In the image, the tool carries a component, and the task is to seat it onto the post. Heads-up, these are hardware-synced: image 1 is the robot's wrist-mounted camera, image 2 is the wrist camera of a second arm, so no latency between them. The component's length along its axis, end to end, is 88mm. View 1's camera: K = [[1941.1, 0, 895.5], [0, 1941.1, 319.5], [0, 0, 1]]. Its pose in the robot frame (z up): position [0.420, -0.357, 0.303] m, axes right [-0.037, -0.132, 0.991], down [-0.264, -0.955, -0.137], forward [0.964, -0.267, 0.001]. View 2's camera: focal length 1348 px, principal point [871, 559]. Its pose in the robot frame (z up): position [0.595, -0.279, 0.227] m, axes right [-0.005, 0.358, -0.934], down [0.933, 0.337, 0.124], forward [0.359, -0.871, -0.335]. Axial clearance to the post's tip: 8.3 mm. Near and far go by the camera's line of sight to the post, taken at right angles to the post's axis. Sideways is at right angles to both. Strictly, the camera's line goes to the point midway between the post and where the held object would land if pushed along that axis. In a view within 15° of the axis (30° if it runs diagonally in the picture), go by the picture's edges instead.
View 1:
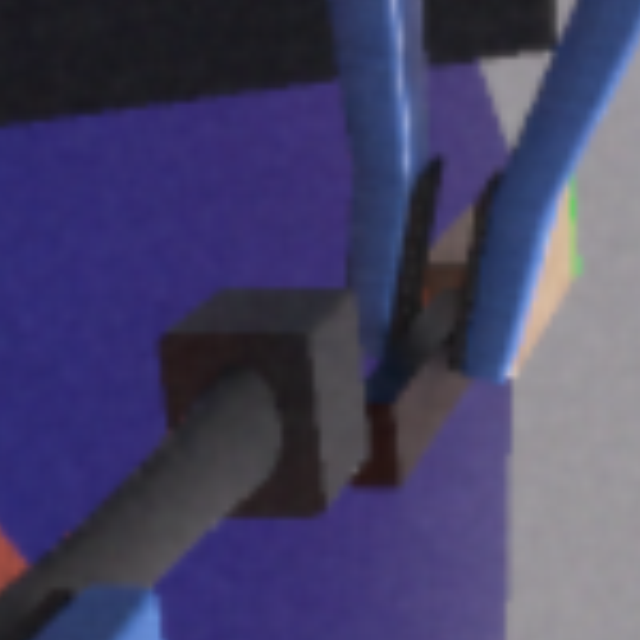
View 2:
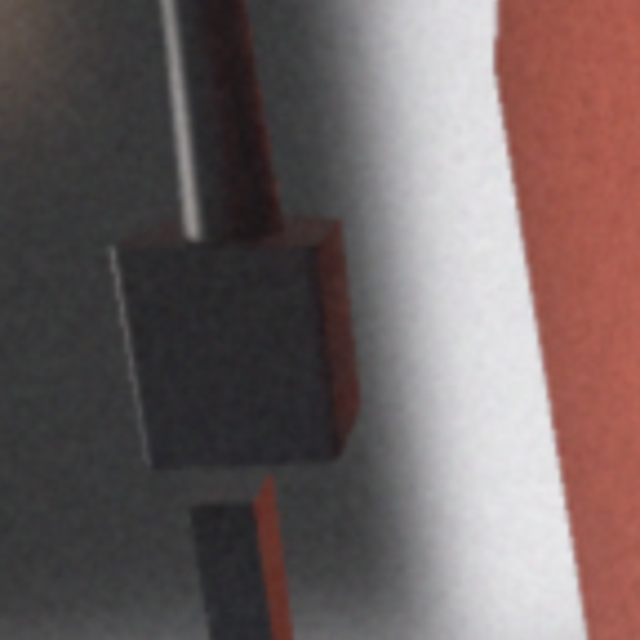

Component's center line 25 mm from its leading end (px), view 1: [221, 447]
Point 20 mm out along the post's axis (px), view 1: [326, 508]
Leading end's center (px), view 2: [263, 435]

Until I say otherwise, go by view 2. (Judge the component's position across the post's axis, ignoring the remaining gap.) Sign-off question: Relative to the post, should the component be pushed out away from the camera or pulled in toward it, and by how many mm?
Out away from the camera, 13 mm
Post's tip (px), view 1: [372, 447]
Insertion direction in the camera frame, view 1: [-0.01, -0.27, 0.96]

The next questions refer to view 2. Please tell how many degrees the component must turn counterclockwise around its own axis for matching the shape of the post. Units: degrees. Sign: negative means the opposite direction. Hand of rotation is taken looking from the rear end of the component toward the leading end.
0
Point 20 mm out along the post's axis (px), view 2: [202, 287]
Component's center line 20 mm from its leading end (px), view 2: [232, 212]
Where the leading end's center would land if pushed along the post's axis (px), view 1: [313, 352]
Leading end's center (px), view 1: [293, 373]

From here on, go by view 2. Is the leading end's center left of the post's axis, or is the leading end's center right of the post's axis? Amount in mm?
3 mm right
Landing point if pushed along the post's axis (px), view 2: [274, 521]
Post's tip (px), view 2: [231, 487]
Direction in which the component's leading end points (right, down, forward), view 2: [-0.03, 0.94, 0.35]

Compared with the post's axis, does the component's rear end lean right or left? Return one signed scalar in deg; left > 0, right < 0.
0

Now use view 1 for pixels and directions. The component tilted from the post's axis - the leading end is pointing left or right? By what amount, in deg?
0°

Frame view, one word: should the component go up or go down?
down

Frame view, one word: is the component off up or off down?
up
